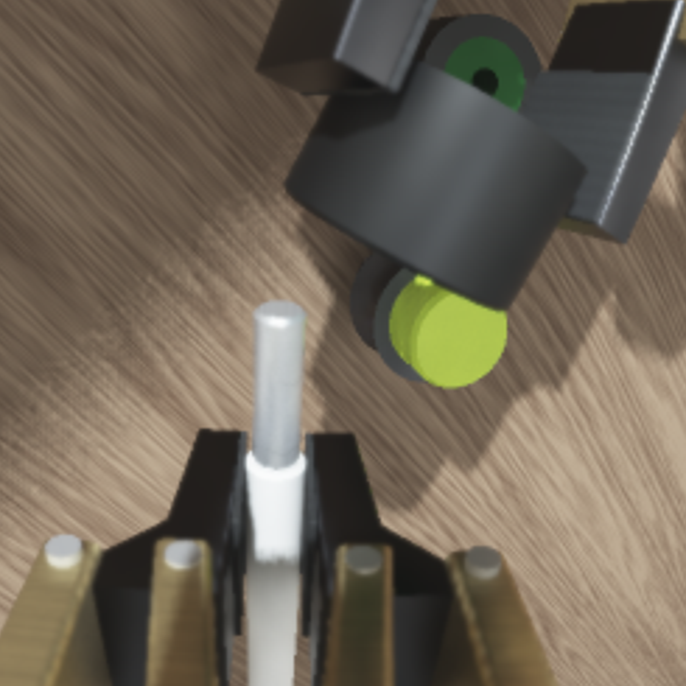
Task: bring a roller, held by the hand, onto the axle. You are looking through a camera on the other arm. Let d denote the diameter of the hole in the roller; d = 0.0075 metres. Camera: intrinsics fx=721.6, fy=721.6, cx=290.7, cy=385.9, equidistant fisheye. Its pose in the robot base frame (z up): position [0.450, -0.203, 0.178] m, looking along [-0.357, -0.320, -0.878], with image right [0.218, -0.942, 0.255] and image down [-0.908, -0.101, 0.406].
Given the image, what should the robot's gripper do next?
Swing the roller's tail end 24.2° left and 12.0° to the near side, pivoting on its leading end. Shift the roller 14.9 mm left and 2.9 mm to the near side. Then push it straight on.
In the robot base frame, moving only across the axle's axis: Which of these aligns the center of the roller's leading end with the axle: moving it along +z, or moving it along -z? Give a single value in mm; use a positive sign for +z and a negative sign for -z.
-2.2
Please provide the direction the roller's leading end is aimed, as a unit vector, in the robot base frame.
[-0.97, 0.24, -0.06]
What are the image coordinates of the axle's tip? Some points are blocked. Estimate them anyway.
(280, 309)
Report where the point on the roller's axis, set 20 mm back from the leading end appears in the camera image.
(467, 117)
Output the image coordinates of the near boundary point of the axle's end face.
(277, 318)
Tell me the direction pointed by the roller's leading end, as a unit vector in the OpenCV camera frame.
[-0.45, 0.83, 0.32]
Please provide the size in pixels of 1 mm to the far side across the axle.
3.2
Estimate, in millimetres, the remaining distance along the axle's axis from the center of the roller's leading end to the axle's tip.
8.9 mm
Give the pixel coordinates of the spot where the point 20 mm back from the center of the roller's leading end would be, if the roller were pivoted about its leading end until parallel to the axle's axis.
(408, 99)
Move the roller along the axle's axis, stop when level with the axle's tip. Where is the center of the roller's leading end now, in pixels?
(389, 308)
